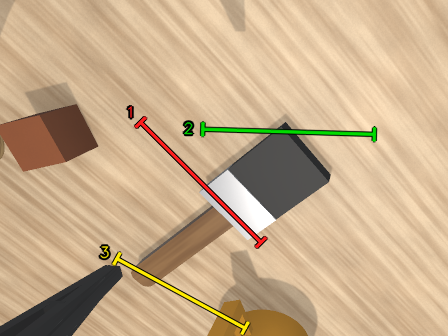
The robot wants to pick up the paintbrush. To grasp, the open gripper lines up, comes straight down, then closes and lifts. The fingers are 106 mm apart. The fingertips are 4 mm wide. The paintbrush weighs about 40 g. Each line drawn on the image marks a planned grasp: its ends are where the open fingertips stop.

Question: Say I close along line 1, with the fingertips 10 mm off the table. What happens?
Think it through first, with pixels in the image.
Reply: Open fingertips: (140, 122) and (261, 242)
Way in: clear.
The fingers overlap it by 3 mm from their tips.
Width at the pads: 44 mm
Once gripped, the pads press on it head-on.
Weight: about 40 g
Center of mass: (232, 208), 1 mm horizontally from the middle of where it's gripped
The pads can hold that.
Answer: It's held firmly, and lifts cleanly.
